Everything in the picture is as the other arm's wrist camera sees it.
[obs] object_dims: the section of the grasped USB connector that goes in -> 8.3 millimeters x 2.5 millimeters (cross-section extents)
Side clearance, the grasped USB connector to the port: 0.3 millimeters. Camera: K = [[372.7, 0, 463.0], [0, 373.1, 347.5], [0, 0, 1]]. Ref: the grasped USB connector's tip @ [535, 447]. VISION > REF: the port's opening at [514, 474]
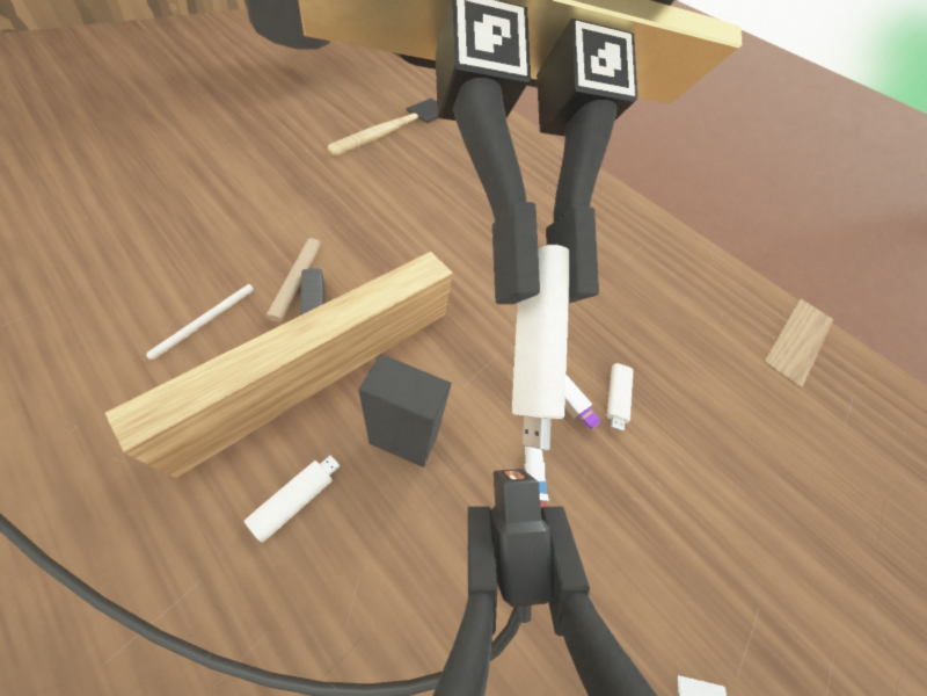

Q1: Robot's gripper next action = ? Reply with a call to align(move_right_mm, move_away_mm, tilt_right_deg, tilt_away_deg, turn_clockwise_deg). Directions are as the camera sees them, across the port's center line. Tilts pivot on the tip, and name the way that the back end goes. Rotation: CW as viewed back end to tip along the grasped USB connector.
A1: align(-5.1, 0.2, -7, -2, 22)
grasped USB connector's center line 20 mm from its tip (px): [539, 359]
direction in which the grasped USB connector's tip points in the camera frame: [-0.07, 0.99, -0.13]
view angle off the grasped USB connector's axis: 84 degrees
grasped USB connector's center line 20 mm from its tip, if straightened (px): [529, 359]
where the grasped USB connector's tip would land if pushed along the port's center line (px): [537, 474]
